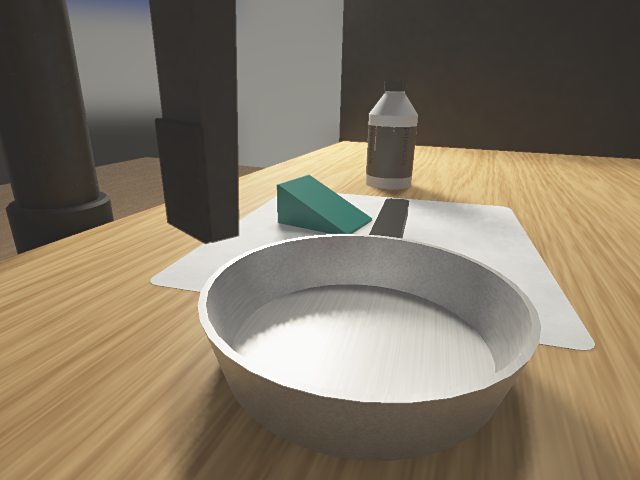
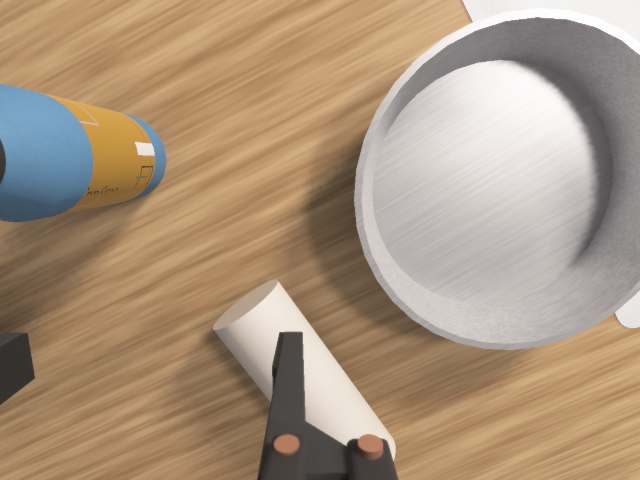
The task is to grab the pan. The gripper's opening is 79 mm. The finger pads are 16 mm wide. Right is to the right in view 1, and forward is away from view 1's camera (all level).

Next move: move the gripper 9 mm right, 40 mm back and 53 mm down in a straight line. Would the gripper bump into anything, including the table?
No
